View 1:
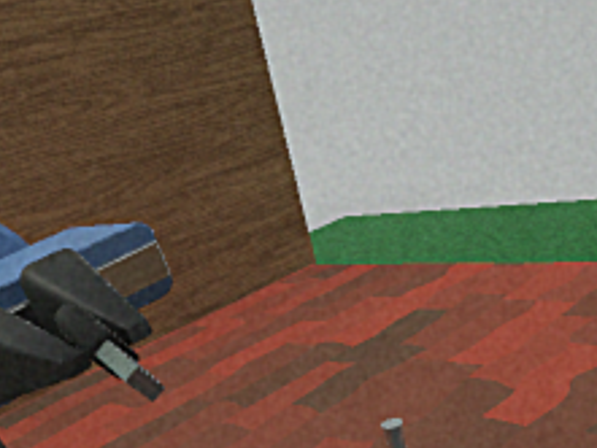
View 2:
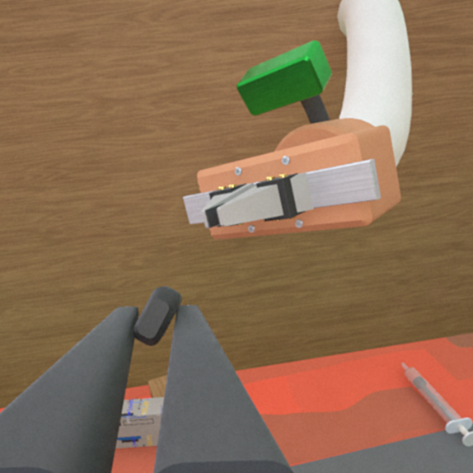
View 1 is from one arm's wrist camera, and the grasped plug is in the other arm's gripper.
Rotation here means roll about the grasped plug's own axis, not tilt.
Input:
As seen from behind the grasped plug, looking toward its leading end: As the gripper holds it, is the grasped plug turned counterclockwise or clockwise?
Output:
clockwise

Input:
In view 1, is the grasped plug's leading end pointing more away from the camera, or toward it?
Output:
toward
